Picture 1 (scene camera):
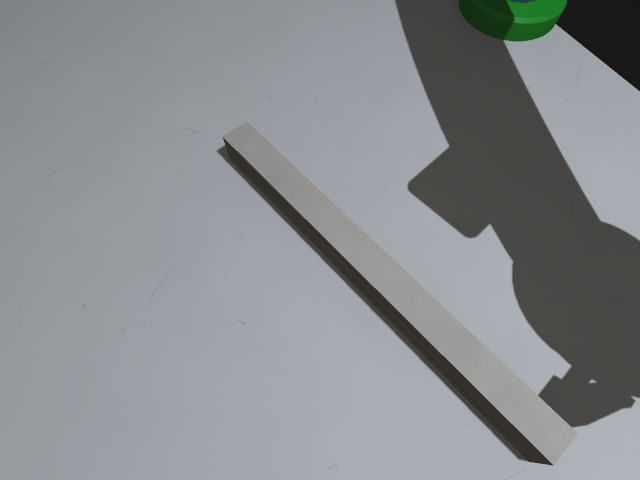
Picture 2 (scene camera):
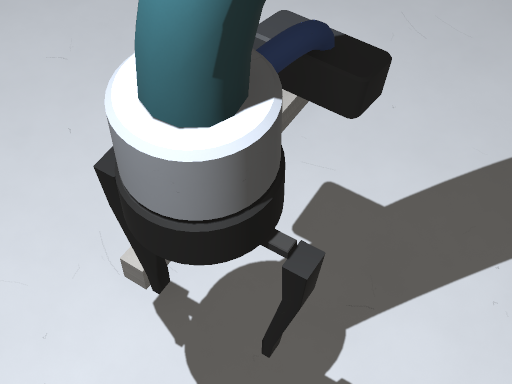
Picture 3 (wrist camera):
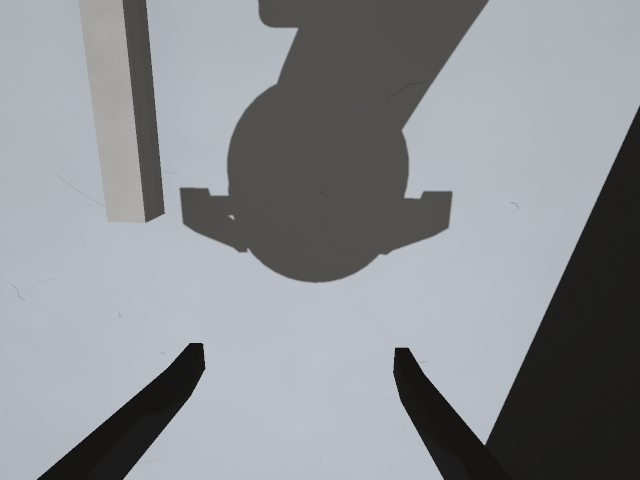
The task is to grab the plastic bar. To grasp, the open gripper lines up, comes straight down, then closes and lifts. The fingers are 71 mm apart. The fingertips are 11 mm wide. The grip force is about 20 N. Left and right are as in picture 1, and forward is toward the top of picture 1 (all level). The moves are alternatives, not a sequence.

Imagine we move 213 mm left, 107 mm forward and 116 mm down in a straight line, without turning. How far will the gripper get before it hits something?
About 166 mm

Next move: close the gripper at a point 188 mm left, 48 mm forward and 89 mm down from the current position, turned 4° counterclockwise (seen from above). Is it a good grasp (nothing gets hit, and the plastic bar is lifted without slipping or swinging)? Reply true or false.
true

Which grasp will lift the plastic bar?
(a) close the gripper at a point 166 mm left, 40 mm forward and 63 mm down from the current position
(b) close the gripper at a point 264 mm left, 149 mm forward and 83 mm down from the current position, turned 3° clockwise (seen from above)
(b)

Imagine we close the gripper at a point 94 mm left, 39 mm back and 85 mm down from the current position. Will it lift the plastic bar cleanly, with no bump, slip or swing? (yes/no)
yes

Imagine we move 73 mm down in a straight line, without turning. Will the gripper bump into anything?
No

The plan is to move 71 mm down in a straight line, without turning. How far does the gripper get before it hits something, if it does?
All the way

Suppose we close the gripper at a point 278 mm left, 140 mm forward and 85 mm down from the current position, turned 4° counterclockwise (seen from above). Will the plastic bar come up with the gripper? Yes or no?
Yes

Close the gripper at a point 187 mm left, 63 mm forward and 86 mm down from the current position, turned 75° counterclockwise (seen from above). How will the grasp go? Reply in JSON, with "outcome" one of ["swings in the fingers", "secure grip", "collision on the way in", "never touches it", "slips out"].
{"outcome": "collision on the way in"}

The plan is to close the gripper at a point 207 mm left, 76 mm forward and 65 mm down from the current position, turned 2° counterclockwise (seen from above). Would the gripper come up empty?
Yes

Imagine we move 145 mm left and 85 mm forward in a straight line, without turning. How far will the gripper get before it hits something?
All the way
